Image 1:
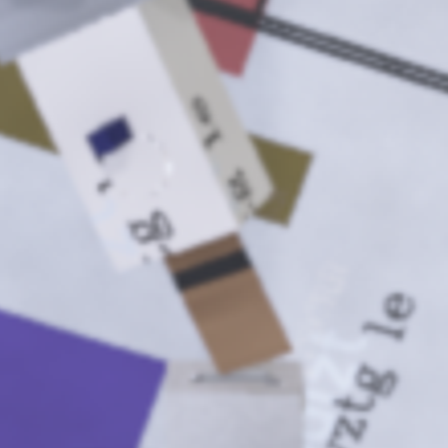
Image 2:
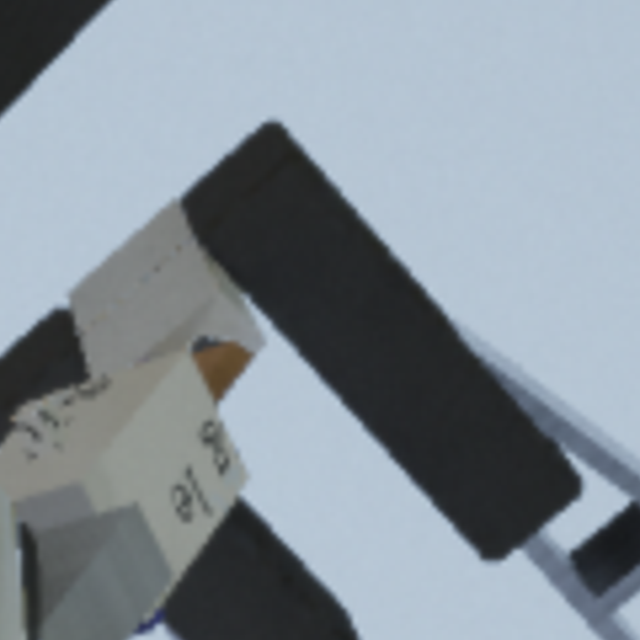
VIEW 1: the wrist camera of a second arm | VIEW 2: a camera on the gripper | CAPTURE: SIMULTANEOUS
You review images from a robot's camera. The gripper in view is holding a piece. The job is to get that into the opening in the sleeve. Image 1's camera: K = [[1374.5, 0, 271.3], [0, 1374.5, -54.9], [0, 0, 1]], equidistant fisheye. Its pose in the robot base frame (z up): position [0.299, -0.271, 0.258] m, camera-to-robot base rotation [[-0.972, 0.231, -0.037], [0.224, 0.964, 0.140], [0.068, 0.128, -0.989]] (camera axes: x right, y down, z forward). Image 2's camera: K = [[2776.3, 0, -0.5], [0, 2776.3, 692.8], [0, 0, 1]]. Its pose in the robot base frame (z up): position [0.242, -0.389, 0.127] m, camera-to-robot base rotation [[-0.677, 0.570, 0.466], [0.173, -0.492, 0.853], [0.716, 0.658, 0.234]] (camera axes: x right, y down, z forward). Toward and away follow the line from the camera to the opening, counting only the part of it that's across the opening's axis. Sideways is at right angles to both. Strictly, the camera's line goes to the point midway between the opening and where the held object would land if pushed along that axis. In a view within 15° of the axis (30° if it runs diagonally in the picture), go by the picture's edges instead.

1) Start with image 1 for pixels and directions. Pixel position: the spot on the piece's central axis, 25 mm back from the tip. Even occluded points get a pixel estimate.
[117, 62]
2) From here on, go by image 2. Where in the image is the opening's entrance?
[181, 370]
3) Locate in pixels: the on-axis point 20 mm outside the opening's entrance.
[224, 480]
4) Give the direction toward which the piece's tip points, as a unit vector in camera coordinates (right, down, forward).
[0.39, -0.51, 0.77]
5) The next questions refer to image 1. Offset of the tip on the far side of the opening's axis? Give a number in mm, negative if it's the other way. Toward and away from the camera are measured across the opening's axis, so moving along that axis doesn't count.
-0.1
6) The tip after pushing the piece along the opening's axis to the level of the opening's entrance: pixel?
[259, 377]
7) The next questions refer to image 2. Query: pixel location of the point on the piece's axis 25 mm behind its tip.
[60, 545]
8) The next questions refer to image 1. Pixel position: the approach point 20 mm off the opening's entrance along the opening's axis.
[235, 134]
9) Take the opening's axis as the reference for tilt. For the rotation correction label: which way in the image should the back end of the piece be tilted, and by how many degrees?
Right, 25°
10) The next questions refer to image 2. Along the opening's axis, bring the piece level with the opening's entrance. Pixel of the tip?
[204, 352]
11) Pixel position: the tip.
[207, 359]
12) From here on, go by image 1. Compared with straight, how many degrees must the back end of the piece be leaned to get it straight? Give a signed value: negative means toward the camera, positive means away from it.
-13°
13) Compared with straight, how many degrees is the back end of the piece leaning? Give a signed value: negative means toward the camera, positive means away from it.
+13°
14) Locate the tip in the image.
[259, 360]
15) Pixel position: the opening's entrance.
[235, 377]
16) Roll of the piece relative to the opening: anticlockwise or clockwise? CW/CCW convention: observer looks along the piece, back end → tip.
clockwise
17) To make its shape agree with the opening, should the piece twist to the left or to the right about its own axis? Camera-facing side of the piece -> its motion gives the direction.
right
